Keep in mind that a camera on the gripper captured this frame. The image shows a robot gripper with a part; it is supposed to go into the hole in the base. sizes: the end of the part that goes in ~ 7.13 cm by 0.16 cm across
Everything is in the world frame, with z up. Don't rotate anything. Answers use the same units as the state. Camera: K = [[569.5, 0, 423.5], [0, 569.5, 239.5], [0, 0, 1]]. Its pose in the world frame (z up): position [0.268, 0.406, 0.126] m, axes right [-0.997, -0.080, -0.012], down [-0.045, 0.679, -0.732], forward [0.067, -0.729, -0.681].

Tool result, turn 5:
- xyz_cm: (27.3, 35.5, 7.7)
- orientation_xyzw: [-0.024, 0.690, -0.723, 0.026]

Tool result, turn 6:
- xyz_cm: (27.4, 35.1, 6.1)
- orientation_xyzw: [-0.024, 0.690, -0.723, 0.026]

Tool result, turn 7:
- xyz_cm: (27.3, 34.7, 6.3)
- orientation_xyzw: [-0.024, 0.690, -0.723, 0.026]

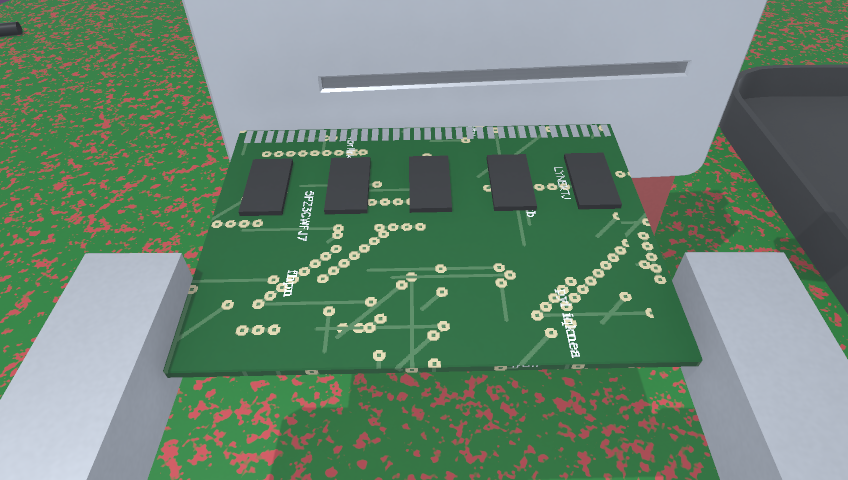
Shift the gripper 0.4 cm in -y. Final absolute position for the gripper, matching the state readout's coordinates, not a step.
(27.3, 34.3, 6.3)
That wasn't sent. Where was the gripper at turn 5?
(27.3, 35.5, 7.7)
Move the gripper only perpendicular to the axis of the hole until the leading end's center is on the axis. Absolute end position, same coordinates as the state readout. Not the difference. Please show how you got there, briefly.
Now at (27.3, 34.7, 6.3)
Move by (-1.6, -0.2, 0.7)
x: 27.3 - 1.6 = 25.7
y: 34.7 - 0.2 = 34.5
z: 6.3 + 0.7 = 7.0
=> (25.7, 34.5, 7.0)
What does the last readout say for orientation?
[-0.024, 0.690, -0.723, 0.026]
